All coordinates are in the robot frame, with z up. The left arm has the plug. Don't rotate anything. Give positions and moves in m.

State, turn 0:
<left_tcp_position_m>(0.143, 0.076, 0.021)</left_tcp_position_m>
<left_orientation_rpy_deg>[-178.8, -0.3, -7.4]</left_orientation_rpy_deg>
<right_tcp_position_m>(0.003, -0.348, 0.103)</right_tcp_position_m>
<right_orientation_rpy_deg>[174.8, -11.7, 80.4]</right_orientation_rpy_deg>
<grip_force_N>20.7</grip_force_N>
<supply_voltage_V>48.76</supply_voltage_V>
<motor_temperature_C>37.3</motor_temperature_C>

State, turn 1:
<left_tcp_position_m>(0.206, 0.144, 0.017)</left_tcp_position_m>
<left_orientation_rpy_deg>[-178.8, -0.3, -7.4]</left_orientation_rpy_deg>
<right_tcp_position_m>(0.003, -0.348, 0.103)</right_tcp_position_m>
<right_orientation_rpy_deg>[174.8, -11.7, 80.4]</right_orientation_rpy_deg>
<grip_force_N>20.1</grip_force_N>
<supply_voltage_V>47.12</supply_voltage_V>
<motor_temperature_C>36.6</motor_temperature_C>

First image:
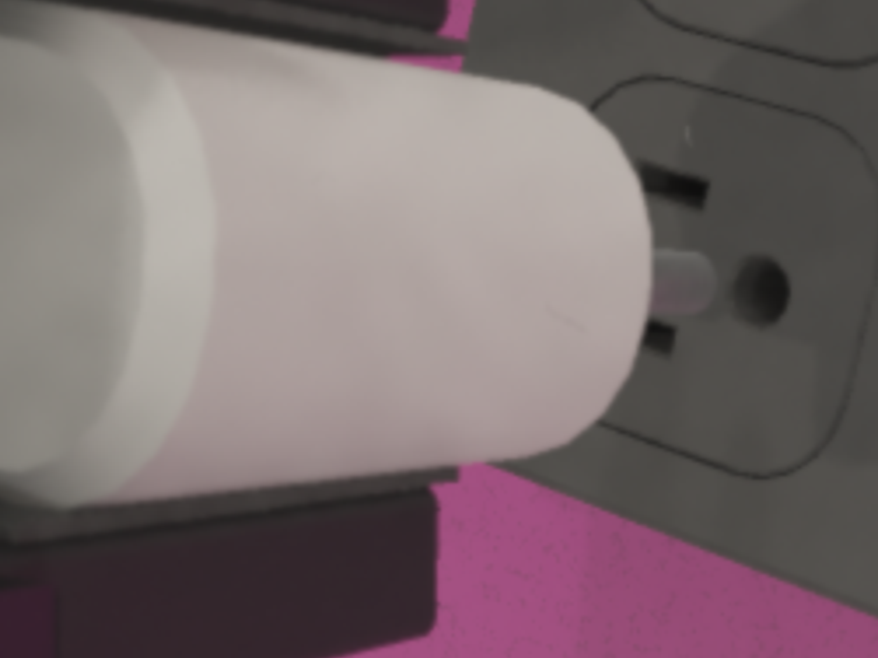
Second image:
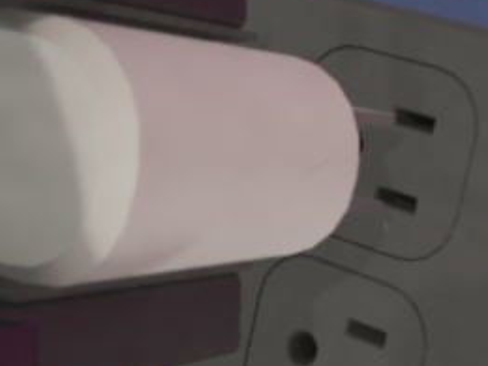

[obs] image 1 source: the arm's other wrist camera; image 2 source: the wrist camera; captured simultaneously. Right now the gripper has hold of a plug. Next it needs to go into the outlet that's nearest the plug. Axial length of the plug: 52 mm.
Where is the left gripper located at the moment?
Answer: (0.206, 0.144, 0.017)
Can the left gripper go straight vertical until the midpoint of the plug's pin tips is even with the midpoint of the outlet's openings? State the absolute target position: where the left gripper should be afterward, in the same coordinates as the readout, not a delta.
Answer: (0.206, 0.144, 0.008)
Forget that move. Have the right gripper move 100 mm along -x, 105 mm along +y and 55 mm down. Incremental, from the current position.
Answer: (-0.100, 0.105, -0.055)
